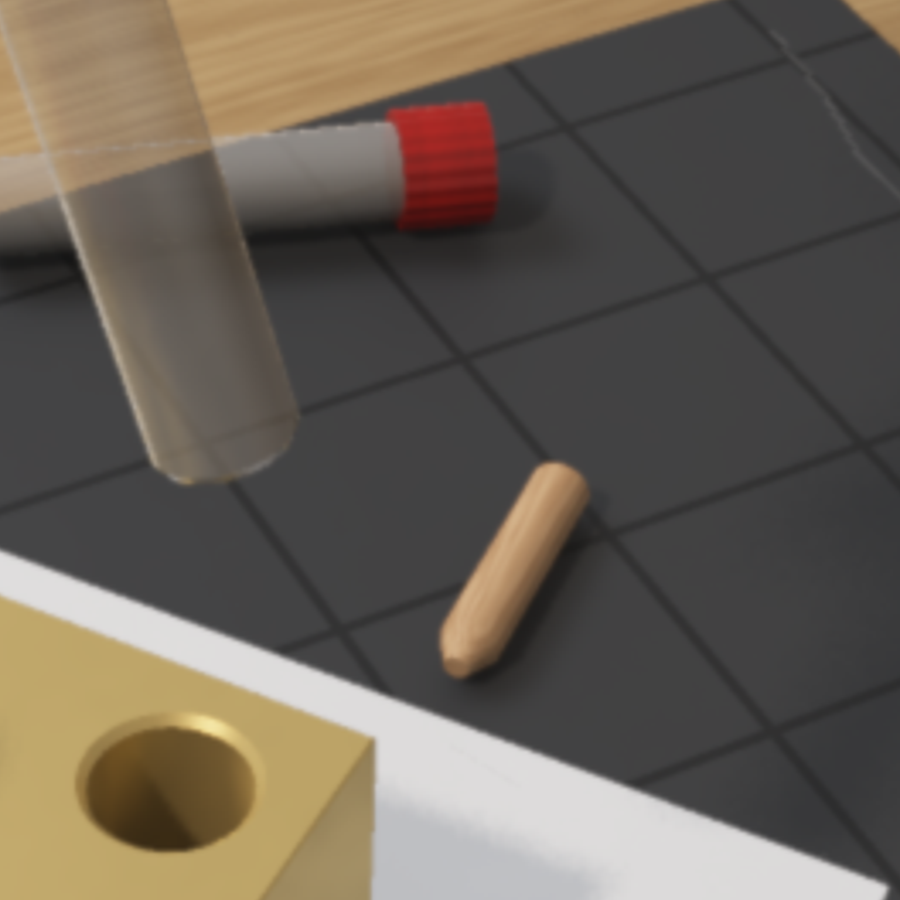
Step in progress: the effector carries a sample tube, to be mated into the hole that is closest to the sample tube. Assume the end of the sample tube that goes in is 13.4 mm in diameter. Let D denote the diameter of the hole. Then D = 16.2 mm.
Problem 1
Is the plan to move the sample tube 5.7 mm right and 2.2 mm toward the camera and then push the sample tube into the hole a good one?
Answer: Not yet. That move goes the wrong way. Tilt the sample tube's upper end 15° right and 11° toward the camera, pivoting on its tip. Move the sample tube 5.7 mm left and 2.2 mm toward the camera. Then guide it straight in.
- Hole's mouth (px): (170, 781)
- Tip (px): (228, 444)
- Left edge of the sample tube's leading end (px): (161, 461)
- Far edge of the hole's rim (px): (170, 719)
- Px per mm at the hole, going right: 10.6
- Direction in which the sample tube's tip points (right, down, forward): [0.27, 0.79, 0.55]
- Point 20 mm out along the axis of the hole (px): (166, 631)
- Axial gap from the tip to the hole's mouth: 40.5 mm
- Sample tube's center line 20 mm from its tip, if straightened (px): (226, 262)
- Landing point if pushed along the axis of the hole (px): (230, 763)
